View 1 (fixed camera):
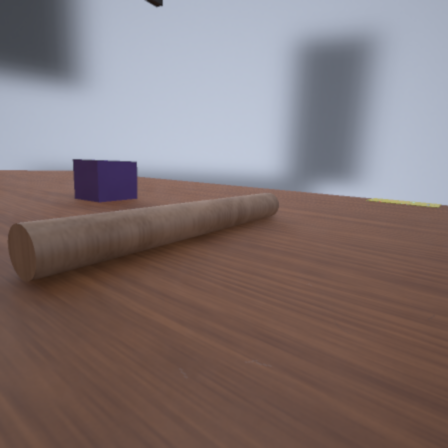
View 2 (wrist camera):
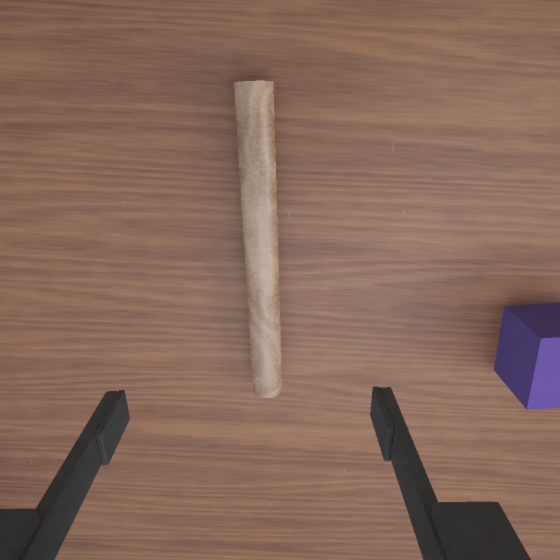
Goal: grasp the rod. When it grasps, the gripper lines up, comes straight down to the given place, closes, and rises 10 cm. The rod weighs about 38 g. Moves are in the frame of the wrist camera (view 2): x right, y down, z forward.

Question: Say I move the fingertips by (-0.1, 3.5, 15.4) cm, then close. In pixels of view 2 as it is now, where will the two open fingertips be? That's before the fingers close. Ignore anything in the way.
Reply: (208, 387) and (321, 385)

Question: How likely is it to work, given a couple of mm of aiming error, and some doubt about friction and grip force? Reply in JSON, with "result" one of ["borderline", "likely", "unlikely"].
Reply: {"result": "likely"}

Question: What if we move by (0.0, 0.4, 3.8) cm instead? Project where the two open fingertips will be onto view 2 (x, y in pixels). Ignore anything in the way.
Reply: (162, 385) and (350, 382)

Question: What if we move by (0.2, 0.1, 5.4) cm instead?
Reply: (176, 370) and (348, 367)
